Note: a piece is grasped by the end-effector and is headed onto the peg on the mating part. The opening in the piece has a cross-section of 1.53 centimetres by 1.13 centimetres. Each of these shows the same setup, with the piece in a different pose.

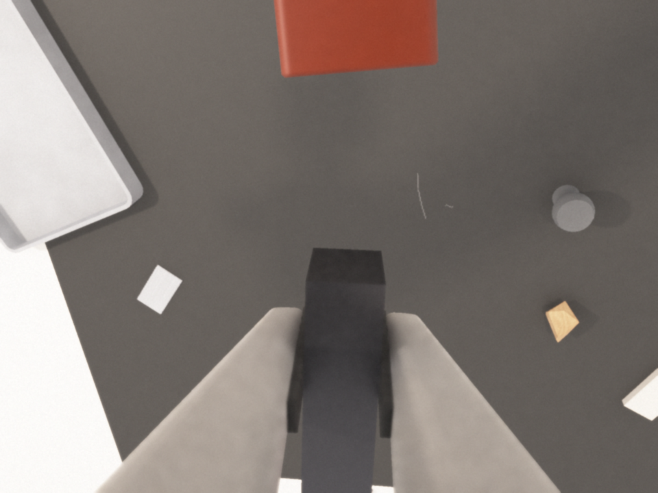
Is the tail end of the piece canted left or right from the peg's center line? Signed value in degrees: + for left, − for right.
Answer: +7
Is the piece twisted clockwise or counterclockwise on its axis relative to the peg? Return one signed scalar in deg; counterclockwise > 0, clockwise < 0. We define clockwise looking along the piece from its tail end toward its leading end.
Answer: -1
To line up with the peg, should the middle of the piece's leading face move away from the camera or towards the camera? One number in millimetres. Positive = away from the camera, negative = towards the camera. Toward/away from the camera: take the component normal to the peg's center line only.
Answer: +6.9
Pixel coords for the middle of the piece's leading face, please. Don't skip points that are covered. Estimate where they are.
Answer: (359, 69)
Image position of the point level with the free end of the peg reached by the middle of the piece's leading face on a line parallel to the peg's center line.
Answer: (349, 281)

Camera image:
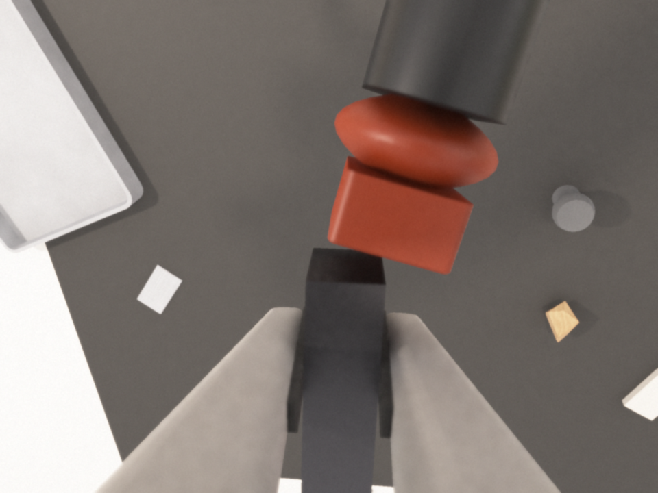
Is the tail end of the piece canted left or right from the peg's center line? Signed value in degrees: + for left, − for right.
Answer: -13
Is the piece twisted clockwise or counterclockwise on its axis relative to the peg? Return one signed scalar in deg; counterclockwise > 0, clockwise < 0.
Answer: 0
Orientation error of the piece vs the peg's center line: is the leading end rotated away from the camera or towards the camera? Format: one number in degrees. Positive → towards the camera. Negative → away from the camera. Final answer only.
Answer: +4
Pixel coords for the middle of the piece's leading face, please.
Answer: (384, 241)
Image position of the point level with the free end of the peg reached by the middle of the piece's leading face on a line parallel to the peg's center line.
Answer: (382, 265)

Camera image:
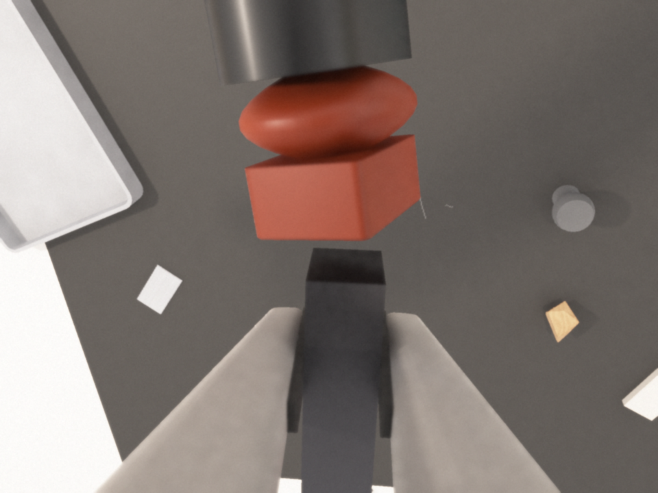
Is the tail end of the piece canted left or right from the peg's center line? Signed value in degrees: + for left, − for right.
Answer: +10
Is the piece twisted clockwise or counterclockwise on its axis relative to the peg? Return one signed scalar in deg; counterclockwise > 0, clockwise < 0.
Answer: -24
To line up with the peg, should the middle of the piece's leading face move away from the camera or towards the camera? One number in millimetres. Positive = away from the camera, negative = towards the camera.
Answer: +1.6
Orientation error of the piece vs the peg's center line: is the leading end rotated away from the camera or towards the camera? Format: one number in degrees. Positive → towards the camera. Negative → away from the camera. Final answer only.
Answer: 0
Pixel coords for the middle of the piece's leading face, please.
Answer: (343, 218)
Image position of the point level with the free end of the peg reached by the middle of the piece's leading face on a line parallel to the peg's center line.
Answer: (341, 268)

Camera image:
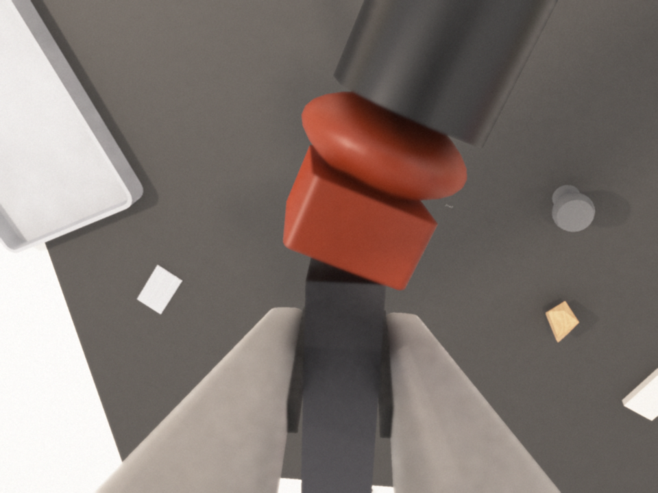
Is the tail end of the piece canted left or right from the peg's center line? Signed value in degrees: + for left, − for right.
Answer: -21
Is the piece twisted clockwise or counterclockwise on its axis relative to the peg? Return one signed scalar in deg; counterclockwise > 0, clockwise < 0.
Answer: +6
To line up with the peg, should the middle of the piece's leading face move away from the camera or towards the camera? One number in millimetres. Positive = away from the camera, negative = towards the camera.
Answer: +3.2
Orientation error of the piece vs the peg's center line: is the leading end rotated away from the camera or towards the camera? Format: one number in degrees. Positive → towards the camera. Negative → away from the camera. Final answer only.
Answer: 0
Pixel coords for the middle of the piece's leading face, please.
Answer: (339, 242)
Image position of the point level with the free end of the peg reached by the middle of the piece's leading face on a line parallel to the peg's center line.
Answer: (338, 272)

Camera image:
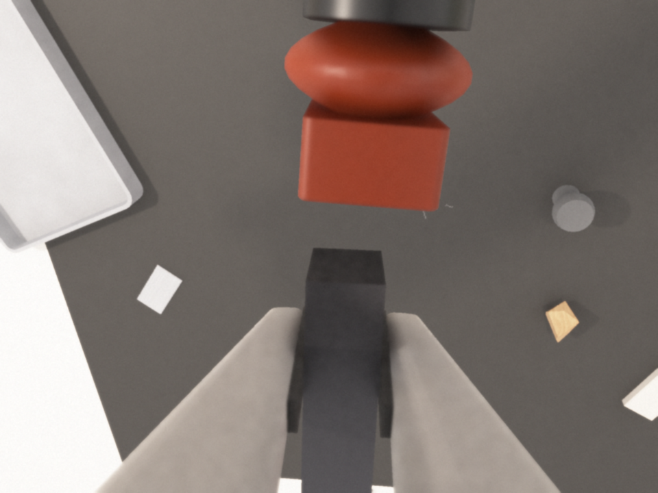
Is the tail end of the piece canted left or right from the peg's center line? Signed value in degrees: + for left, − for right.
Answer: -3
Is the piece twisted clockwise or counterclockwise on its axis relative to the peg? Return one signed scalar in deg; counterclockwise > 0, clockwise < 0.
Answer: +1
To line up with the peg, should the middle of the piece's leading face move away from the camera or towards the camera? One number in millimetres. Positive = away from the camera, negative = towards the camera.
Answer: +4.3
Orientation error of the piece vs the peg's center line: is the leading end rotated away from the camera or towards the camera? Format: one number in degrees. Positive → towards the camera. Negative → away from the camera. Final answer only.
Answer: -2
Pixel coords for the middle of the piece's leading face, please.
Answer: (365, 185)
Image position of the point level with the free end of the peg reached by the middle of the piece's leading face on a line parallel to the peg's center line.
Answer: (360, 275)

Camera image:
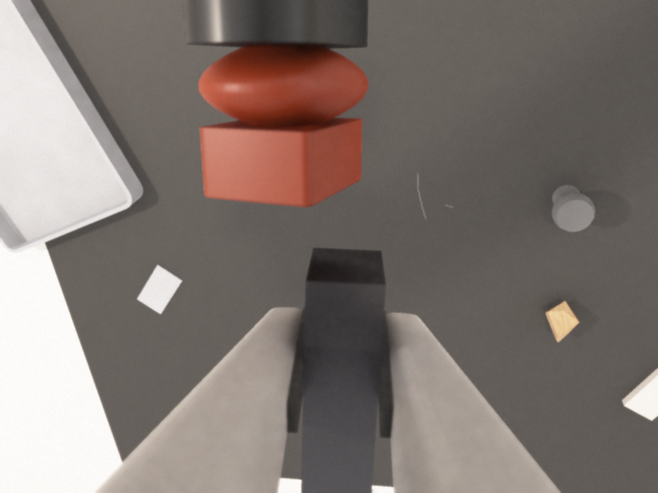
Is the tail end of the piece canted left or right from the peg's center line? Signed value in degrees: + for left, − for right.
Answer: +2
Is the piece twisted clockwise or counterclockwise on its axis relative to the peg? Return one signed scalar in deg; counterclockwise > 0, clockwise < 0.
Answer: -20
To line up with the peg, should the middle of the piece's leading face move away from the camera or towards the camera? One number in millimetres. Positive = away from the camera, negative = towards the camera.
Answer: -4.4
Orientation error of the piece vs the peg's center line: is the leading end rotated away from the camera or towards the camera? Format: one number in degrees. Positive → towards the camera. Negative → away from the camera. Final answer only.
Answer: 0
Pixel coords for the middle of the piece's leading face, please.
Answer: (287, 188)
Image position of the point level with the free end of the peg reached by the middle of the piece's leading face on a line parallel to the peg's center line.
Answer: (287, 253)

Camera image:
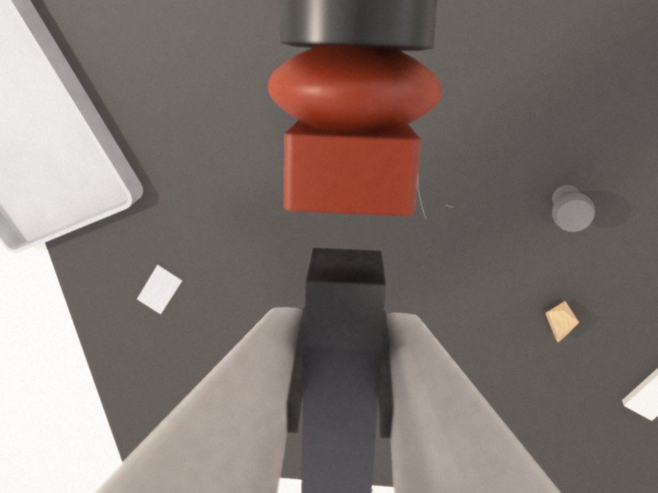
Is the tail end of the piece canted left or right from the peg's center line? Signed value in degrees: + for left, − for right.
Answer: 0
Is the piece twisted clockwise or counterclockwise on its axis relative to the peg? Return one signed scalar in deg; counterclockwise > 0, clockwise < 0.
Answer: 0
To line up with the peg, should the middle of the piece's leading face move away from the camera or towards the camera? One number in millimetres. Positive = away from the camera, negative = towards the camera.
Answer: 0.0
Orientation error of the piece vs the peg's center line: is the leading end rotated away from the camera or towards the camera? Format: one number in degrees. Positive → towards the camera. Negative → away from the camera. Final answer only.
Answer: 0
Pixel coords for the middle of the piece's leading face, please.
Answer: (349, 196)
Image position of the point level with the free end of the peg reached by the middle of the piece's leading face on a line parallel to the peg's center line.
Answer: (346, 264)

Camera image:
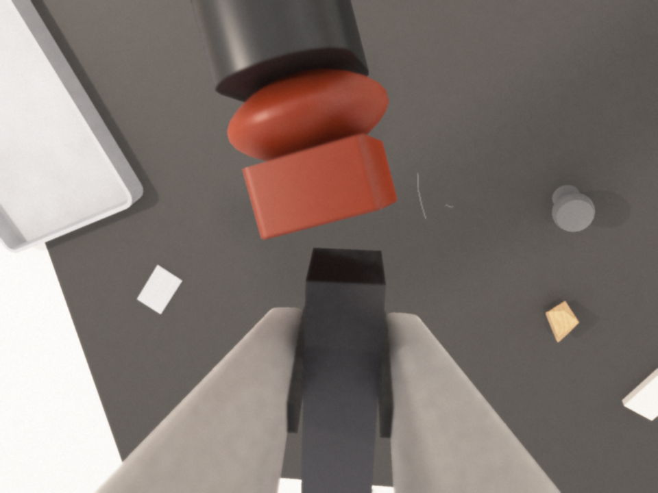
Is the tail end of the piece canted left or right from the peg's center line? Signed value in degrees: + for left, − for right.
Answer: +17
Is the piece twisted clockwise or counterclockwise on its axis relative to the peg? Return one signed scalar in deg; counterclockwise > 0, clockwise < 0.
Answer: -9
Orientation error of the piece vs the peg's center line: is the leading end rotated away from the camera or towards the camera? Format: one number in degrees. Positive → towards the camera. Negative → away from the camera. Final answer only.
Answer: +13
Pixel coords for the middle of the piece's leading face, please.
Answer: (335, 219)
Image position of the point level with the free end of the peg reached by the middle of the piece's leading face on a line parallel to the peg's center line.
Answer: (333, 264)
